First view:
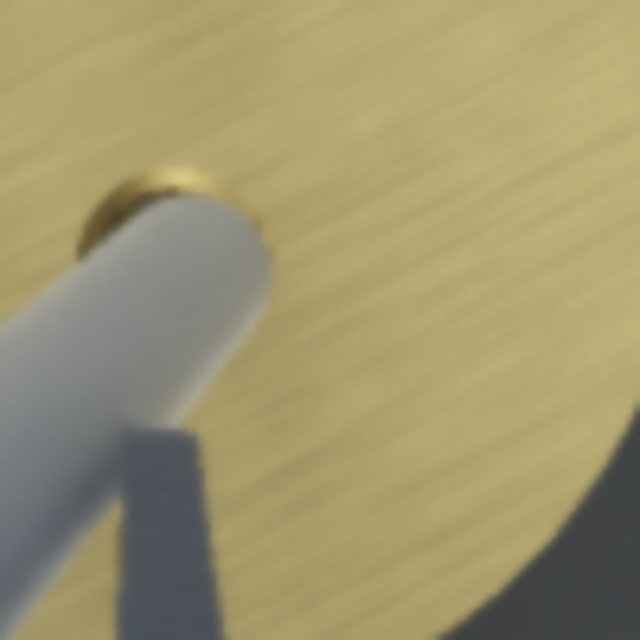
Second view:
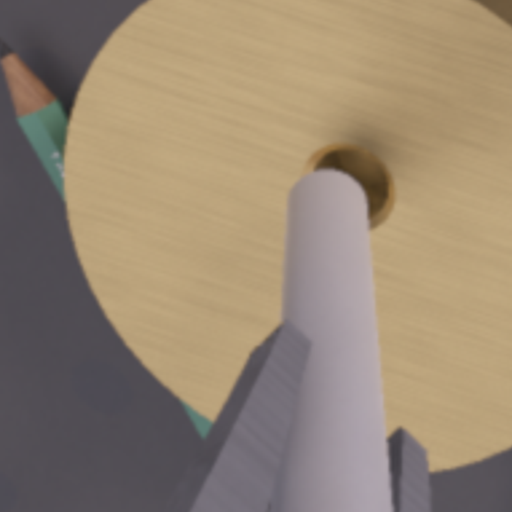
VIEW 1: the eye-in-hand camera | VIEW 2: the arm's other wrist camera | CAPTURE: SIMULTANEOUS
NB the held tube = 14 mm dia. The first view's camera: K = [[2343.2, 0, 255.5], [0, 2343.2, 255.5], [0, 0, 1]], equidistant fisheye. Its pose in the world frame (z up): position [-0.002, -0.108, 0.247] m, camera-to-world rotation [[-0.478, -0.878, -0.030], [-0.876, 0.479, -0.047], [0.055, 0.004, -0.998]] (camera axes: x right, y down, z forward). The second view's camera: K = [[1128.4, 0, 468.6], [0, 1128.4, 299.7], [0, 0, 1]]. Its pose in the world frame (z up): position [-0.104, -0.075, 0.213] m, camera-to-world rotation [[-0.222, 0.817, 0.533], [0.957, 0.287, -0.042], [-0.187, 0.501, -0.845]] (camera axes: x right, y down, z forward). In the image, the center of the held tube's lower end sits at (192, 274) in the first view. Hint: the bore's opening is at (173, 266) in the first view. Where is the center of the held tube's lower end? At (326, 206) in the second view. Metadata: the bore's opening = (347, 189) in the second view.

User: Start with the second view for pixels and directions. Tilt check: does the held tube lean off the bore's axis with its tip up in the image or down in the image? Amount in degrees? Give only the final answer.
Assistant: 0°

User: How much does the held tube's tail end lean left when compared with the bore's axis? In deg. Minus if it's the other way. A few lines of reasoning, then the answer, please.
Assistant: Tip at (326, 206)
50 mm back along its center line: (329, 367)
If it were straight, that would be at (219, 363)
The difference has a component of 104.2 px right
At about 6.99 px/mm, that's 104.2 / 6.99 = 14.9 mm
Its tail end leans asin(14.9 / 50) = 17° that way, so its tip points left
=> -17

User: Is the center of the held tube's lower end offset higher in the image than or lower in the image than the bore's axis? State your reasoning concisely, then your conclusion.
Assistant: Tip at (326, 206), bore at (347, 189)
Gap along the axis ≈ 10.5 mm
Pushed straight in, it lands at (343, 181)
Its miss has a component of 7.0 px up in the image
Scale that way ≈ 4.99 px/mm
Offset = 7.0 / 4.99 = 1.4 mm
=> Higher
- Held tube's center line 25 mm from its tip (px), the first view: (127, 340)
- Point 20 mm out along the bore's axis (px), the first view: (178, 268)
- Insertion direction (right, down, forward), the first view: [-0.06, 0.00, 1.00]
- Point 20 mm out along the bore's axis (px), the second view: (314, 238)
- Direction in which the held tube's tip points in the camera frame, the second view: [-0.11, -0.51, 0.85]
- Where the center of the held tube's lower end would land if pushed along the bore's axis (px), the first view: (189, 272)
